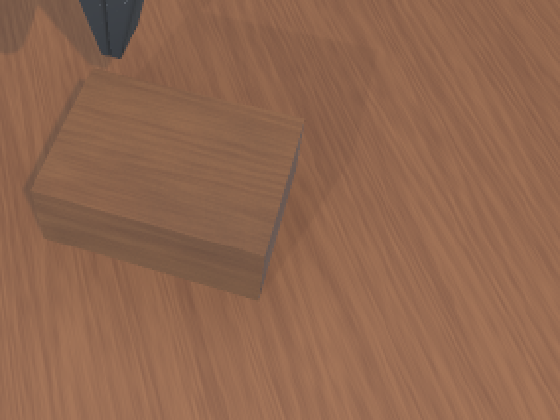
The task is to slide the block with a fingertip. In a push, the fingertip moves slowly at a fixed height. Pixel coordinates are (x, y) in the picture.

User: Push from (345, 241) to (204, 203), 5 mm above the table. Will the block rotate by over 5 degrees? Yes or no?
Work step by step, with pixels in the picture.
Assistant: In the picture, it goes mostly left.
The center of mass is at (172, 179). Projected to the push's height, it's at (172, 196).
The push's line passes through the center of mass.
Pushing left, through the center of mass, slides it with almost no turn.
Answer: No
